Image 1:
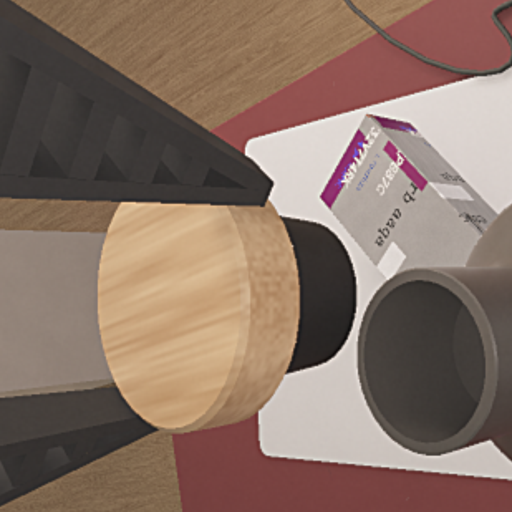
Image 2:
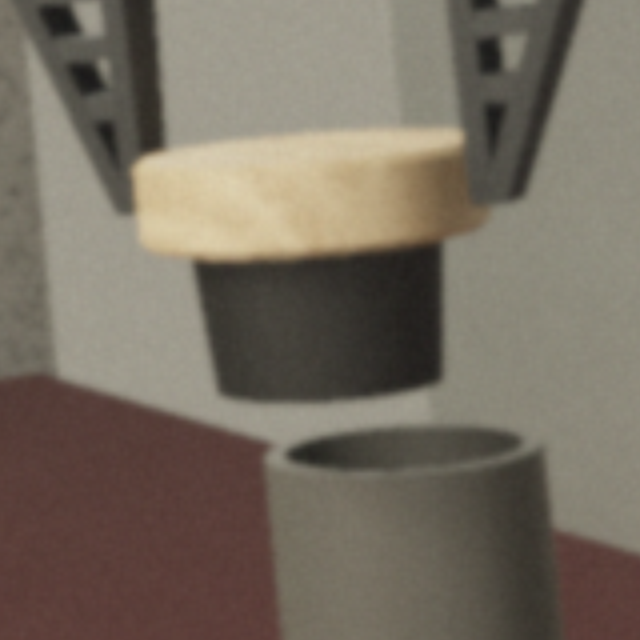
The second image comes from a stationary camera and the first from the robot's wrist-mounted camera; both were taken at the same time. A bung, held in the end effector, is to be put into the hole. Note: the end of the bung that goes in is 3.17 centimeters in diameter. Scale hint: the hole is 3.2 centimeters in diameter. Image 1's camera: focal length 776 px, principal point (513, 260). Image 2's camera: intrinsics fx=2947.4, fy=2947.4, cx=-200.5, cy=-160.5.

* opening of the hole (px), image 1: (421, 361)
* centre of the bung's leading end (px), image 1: (306, 293)
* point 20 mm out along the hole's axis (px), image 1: (344, 373)
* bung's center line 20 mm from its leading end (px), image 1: (216, 297)
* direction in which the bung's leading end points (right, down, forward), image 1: [0.58, 0.00, 0.82]
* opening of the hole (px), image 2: (403, 447)
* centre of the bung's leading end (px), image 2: (329, 383)
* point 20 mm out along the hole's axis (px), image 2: (388, 298)
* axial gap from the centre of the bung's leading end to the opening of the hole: 12.7 mm
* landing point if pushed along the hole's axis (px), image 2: (339, 483)
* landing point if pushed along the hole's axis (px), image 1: (353, 291)
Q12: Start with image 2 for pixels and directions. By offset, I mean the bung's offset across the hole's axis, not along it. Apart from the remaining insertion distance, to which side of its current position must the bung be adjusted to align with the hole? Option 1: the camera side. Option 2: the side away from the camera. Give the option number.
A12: 2
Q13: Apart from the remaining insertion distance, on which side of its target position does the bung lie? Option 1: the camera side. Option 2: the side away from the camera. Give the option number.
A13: 1
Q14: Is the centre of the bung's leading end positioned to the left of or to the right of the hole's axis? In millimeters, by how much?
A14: 8.6 mm left
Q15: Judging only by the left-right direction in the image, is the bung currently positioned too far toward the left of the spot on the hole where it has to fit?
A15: Yes
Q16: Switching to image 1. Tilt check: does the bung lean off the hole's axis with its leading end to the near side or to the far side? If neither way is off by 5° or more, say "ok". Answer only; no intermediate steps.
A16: ok
